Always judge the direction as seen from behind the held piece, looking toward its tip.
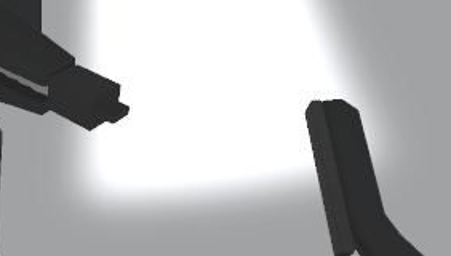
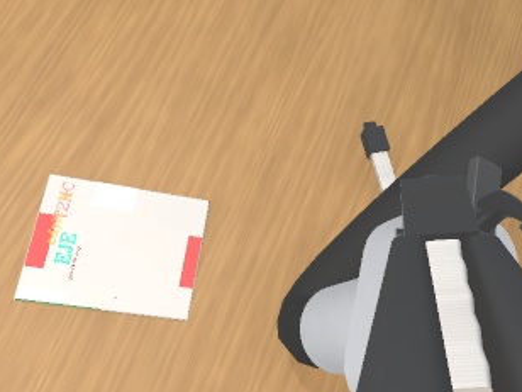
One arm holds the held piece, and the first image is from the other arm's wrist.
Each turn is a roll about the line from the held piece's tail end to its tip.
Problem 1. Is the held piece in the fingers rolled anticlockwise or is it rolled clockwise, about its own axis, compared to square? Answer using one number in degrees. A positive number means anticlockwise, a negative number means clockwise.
+5
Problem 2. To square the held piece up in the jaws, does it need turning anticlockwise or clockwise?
Clockwise
